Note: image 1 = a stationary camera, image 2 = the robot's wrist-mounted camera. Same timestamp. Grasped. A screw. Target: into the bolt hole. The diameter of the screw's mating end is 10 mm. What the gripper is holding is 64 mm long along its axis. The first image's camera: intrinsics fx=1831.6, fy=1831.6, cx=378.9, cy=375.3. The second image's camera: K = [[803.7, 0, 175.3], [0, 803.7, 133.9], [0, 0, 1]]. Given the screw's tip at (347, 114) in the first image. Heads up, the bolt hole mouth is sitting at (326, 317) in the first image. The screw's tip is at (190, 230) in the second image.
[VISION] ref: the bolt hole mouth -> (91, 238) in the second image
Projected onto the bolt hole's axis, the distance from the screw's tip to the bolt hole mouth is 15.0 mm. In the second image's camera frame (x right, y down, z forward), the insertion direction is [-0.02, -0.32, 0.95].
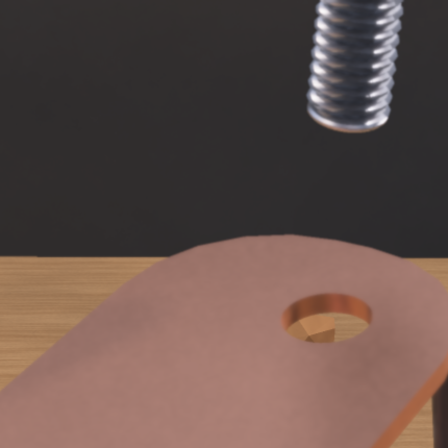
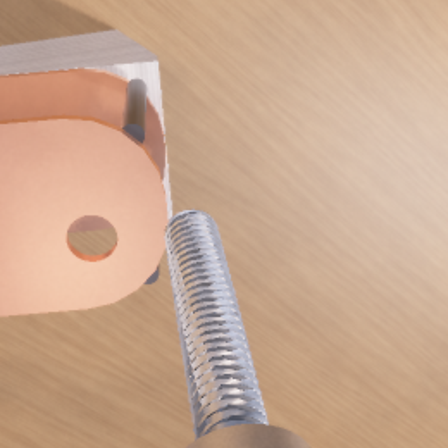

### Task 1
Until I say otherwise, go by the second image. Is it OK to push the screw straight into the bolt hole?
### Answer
No. Tilt the screw's back end 5° left and 8° toward the camera, pivoting on its tip. Move the screw 0.0188 m left and 0.0098 m away from the camera. Then push it straight in.
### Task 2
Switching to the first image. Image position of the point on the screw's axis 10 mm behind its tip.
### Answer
(356, 36)
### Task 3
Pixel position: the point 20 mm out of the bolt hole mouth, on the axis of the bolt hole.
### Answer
(314, 160)
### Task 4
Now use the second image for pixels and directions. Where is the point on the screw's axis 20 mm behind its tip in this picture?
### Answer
(204, 299)
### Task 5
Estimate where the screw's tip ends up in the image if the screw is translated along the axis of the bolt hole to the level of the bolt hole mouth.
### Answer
(187, 198)
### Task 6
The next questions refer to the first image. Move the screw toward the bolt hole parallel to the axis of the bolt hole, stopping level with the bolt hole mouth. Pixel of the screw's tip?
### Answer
(354, 224)
